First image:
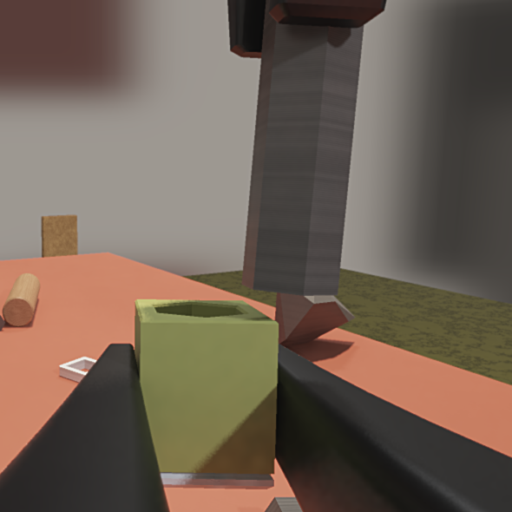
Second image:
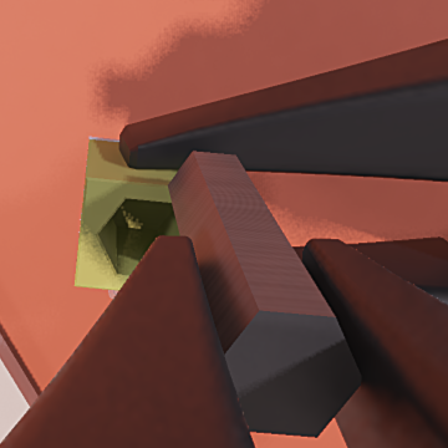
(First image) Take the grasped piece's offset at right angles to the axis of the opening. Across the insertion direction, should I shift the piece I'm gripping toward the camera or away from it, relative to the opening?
I should shift it away from the camera.
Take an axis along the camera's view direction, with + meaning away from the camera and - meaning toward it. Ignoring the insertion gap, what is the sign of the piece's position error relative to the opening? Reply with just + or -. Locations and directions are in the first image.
-
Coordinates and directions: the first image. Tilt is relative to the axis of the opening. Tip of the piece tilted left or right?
Left
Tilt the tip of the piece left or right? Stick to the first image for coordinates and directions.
Right
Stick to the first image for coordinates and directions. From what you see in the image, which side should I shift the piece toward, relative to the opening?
The left
